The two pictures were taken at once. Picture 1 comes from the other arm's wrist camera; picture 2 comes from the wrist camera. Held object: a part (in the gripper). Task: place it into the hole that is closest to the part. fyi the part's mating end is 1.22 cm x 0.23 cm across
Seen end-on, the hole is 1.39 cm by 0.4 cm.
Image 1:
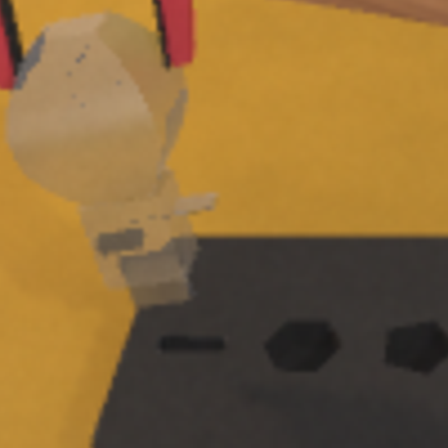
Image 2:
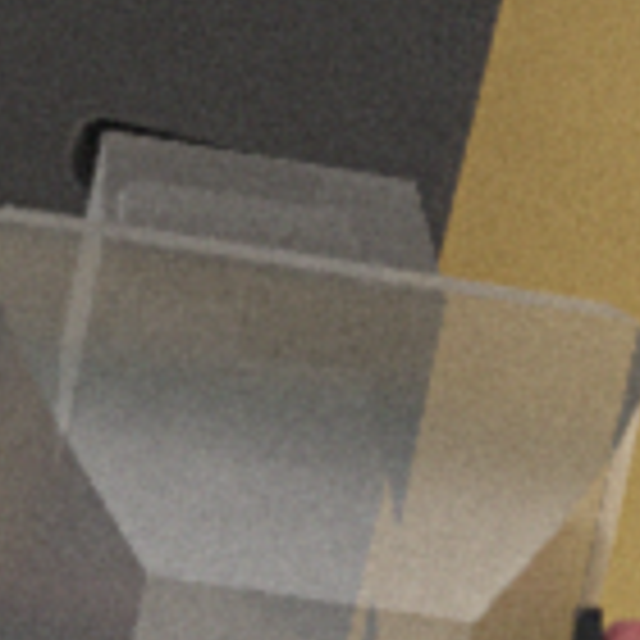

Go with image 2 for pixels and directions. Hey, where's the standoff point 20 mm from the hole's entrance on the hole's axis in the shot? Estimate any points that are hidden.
x=163, y=226

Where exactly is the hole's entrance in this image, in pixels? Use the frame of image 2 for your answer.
x=193, y=177

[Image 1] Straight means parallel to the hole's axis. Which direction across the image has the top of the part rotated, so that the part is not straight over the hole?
Left

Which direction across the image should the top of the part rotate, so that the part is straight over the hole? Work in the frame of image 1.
Right

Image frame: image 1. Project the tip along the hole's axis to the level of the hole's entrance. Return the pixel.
x=176, y=343

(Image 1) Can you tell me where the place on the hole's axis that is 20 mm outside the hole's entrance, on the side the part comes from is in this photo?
x=170, y=267

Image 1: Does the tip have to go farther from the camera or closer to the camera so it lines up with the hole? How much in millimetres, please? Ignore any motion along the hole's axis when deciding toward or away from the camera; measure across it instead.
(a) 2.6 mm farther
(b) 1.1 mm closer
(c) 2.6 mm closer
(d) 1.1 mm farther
b

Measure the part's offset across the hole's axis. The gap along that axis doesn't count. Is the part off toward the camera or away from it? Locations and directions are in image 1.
away

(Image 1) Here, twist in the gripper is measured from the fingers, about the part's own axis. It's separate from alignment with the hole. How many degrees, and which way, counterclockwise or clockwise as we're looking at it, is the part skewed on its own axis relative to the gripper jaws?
10 degrees clockwise

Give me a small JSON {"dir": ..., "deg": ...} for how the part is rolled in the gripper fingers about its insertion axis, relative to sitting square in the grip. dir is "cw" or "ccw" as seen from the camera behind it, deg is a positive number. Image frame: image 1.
{"dir": "cw", "deg": 10}

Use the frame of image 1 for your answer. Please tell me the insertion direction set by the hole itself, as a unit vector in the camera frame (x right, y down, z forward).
[0.08, 0.72, 0.69]

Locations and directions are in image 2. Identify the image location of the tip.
x=234, y=215

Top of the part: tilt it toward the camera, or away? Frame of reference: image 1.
Toward

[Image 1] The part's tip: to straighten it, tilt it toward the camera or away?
Away, by 12°.

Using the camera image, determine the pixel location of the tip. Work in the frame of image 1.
x=164, y=300

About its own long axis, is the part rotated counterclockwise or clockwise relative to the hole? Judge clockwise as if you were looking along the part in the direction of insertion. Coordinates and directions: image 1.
counterclockwise

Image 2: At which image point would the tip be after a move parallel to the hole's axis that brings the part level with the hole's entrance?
x=246, y=187

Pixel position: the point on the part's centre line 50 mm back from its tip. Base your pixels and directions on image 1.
x=83, y=63

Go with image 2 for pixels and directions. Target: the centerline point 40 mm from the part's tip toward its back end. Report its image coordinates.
x=266, y=528

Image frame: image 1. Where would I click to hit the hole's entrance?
x=191, y=343

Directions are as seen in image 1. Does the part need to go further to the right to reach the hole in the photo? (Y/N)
Y

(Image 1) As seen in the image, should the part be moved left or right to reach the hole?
Right
